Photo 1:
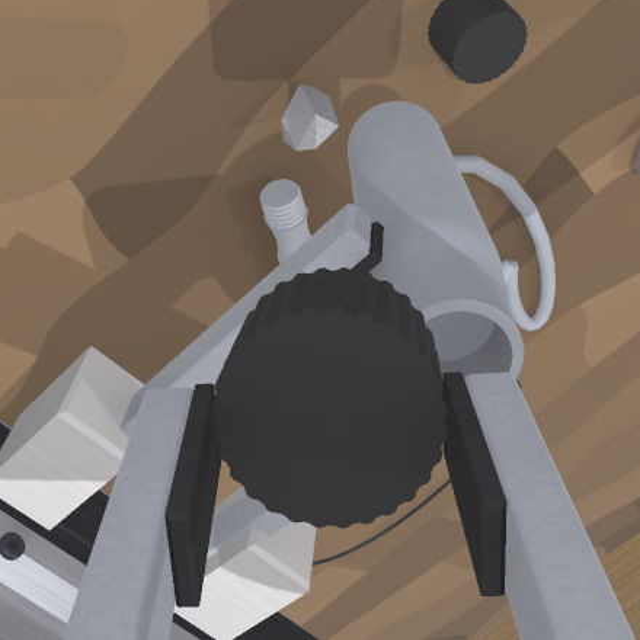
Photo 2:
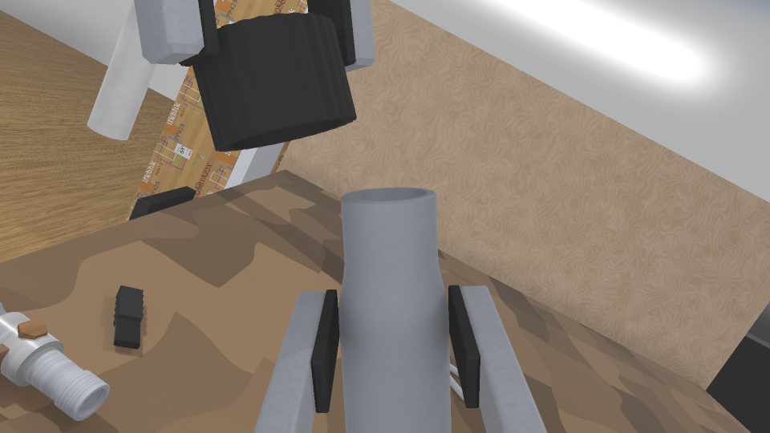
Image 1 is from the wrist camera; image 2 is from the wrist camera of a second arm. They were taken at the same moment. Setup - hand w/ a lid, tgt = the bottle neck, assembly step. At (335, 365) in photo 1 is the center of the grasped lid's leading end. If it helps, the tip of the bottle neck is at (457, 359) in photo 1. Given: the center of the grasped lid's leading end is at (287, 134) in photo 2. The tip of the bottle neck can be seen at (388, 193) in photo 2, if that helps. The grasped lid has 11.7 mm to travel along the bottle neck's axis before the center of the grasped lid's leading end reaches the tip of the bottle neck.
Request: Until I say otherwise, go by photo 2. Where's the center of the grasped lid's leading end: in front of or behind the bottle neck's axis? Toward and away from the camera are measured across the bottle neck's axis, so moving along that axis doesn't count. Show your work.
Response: Photo 2: leading end at (287, 134), bottle neck at (388, 193)
Photo 1: leading end at (335, 365), bottle neck at (457, 359)
Let g be the gap along the axis, d the offset away from photo 2's camera, and s the offset to the right in photo 2
s ≈ -17.0 mm
In photo 2 it looks 10.7 mm out along the axis: 0.99 g + 0.15 d + 0.01 s = 10.7
In photo 1 it looks -13.8 mm across the axis (right is positive): 0.82 d + 0.58 s = -13.8
Solving: g = 11.7 mm, d = -4.8 mm
Answer: In front

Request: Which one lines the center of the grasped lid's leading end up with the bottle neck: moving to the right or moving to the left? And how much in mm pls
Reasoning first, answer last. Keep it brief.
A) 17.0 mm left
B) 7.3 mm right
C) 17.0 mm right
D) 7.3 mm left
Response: Leading end at (287, 134), bottle neck at (388, 193)
Gap along the axis ≈ 11.7 mm
Pushed straight on, it lands at (293, 203)
Its miss has a component of 95.4 px to the left
Scale that way ≈ 5.61 px/mm
Offset = 95.4 / 5.61 = 17.0 mm
Answer: C

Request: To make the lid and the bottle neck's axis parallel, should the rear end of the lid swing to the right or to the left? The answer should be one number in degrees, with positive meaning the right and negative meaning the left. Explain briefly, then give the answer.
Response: Leading end at (287, 134)
10 mm back along its center line: (272, 75)
If it were straight, that would be at (282, 73)
The difference has a component of 11.3 px to the left
At about 6.12 px/mm, that's 11.3 / 6.12 = 1.8 mm
Its rear end leans asin(1.8 / 10) = 10° that way, so its leading end points to the right
Answer: +10

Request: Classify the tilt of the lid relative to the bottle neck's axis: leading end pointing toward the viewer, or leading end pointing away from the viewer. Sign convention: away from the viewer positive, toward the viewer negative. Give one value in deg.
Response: -6
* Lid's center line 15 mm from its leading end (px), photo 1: (328, 417)
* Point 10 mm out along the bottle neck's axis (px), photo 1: (469, 402)
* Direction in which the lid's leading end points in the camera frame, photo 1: [0.10, -0.22, 0.97]
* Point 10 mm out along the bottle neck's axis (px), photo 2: (386, 139)
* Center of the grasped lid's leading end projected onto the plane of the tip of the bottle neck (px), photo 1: (332, 317)
